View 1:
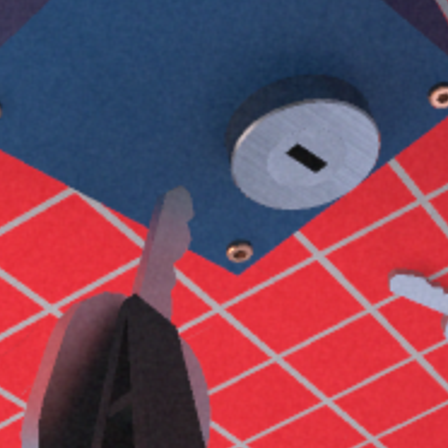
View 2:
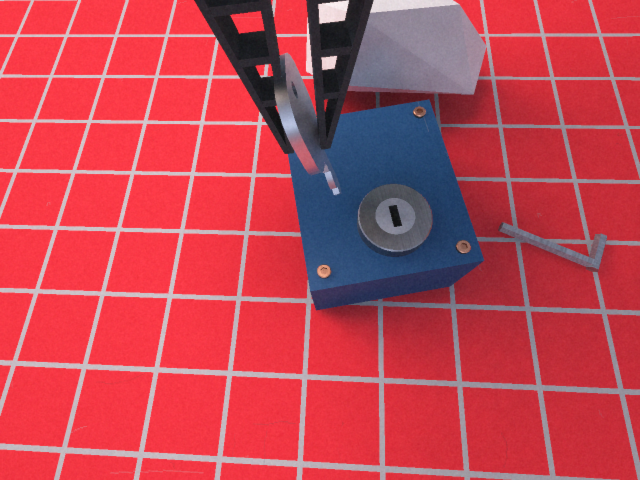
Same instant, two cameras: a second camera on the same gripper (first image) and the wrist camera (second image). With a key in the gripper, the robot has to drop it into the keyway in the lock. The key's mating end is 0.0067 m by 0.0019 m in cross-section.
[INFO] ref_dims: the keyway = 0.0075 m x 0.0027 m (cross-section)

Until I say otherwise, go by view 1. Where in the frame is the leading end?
[180, 190]

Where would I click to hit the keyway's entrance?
[306, 158]

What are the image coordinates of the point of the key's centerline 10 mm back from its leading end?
[166, 247]

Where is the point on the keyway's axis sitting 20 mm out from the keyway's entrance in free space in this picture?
[340, 268]

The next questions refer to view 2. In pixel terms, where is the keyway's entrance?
[395, 215]

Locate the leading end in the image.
[338, 192]

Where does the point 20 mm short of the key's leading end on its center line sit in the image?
[319, 153]

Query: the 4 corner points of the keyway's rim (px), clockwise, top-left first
[388, 206], [396, 204], [402, 225], [393, 227]

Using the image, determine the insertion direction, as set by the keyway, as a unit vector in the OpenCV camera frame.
[0.04, 0.34, 0.94]

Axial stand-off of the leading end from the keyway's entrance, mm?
0.6 mm

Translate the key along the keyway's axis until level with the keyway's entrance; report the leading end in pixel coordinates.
[338, 192]

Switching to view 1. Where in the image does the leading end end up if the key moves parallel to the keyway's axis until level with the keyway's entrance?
[180, 187]

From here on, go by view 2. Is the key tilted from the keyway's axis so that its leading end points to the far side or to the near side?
near side

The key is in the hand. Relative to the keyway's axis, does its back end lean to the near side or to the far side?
far side

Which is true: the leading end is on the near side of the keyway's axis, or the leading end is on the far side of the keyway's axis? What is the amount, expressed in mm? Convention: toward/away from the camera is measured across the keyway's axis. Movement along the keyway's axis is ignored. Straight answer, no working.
4.7 mm to the far side

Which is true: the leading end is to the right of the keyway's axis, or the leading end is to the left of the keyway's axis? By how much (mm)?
19.5 mm left

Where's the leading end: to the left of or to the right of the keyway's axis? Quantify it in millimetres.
19.5 mm left

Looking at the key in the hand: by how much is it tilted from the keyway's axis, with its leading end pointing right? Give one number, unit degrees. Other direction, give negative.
18

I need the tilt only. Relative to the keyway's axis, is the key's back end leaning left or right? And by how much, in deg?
18° left
